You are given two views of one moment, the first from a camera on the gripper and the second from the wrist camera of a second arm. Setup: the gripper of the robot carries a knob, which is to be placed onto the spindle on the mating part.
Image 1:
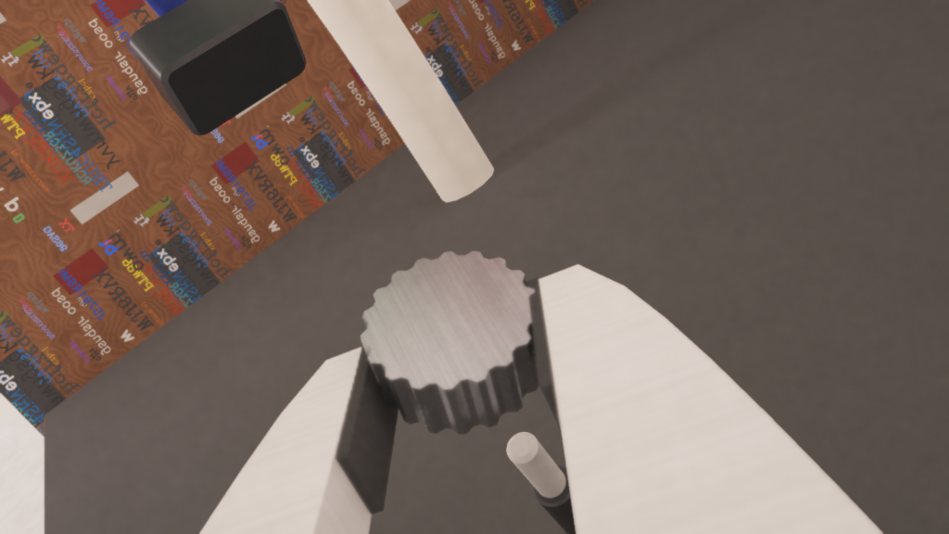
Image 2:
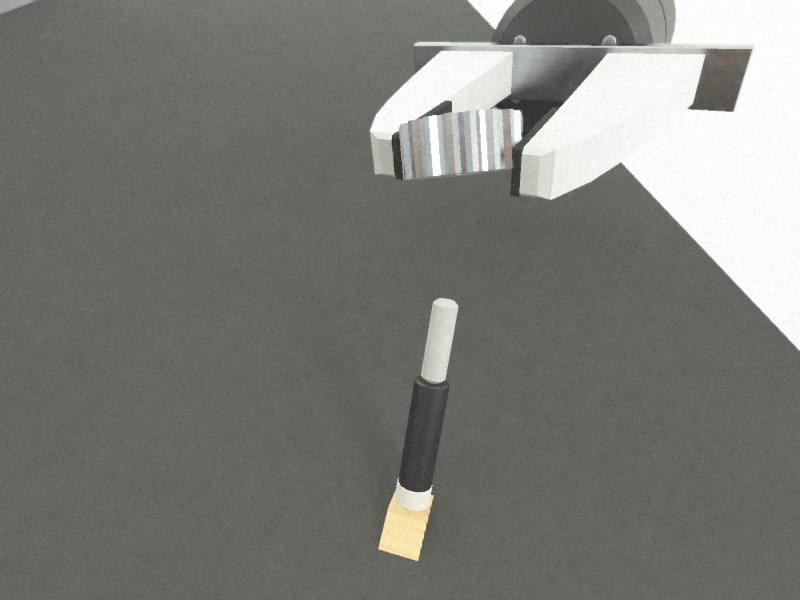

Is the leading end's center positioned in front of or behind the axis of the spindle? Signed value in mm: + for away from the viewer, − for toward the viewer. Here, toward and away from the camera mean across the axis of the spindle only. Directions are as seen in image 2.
-2
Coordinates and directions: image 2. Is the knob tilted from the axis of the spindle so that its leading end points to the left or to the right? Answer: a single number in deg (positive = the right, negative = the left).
14
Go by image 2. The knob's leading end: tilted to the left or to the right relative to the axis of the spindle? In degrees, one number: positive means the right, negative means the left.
14
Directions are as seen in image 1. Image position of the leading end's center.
(461, 361)
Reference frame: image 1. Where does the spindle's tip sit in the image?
(520, 445)
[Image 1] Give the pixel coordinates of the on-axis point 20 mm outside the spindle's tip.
(489, 407)
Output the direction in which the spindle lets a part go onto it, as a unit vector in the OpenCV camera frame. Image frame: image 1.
[0.36, 0.55, 0.76]
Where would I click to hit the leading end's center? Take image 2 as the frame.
(462, 174)
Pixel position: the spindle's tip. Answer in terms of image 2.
(446, 300)
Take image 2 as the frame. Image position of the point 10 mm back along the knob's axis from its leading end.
(460, 134)
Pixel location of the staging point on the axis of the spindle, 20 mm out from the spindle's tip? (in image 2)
(458, 230)
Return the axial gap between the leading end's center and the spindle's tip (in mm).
35
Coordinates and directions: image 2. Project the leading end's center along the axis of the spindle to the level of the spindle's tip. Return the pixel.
(441, 301)
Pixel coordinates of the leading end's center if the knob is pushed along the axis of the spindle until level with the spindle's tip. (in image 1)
(520, 434)
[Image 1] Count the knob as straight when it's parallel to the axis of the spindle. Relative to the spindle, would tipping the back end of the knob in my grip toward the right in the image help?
No
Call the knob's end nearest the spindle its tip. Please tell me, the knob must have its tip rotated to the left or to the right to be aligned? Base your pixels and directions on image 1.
To the right.
